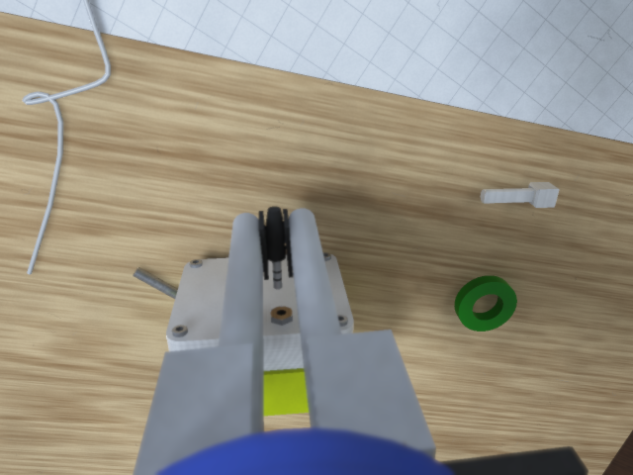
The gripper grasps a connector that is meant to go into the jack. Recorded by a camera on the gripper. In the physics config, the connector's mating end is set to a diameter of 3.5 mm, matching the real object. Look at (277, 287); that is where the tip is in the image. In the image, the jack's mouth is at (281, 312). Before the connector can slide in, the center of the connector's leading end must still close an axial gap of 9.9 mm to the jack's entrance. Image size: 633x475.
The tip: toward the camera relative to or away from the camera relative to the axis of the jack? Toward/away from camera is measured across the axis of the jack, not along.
away
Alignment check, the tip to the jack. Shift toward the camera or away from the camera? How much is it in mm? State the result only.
toward, 3.0 mm
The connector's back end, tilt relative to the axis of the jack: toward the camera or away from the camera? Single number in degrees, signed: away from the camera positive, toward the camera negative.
0
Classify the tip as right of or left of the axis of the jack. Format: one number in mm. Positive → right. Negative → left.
-0.9
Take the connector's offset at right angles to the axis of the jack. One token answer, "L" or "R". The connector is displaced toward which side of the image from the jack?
L
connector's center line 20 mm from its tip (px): (275, 243)
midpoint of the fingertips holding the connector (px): (275, 234)
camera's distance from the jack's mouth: 19.9 cm
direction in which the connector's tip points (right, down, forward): [0.00, 0.89, 0.46]
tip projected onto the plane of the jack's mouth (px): (278, 308)
